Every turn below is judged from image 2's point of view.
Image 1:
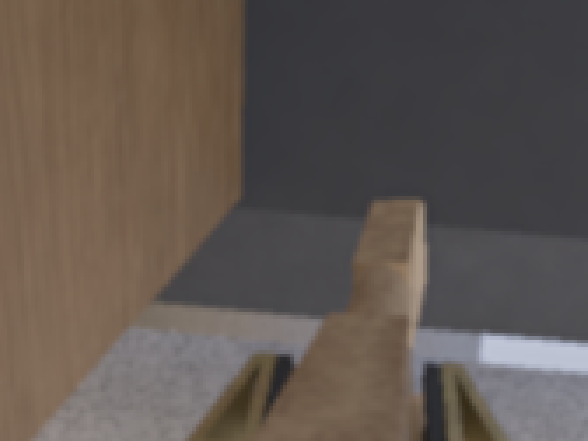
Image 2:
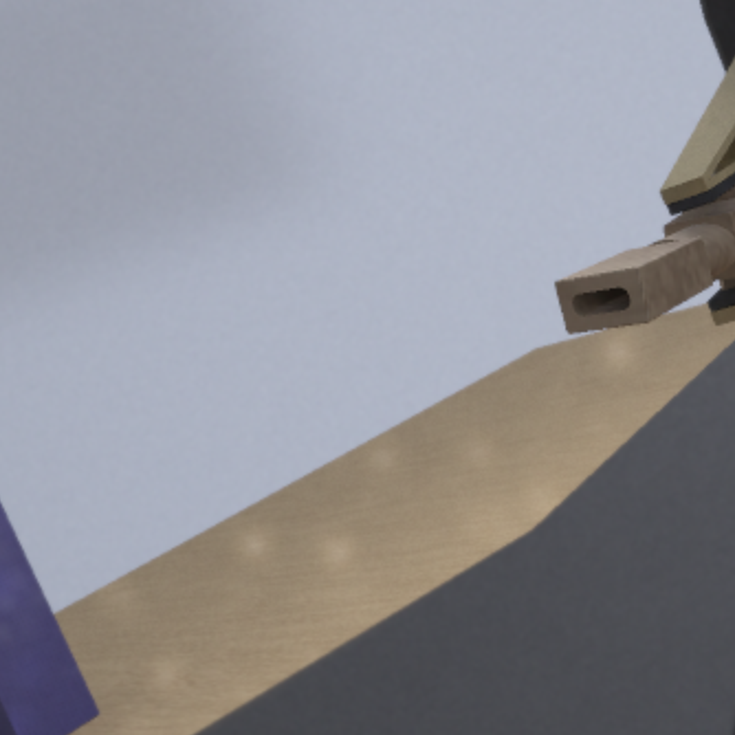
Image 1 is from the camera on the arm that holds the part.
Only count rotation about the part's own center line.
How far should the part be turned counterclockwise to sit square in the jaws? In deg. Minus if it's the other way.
7

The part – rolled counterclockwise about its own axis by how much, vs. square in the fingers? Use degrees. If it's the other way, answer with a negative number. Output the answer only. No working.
-7

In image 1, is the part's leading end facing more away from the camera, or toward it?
Away

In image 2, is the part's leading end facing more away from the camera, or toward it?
Toward
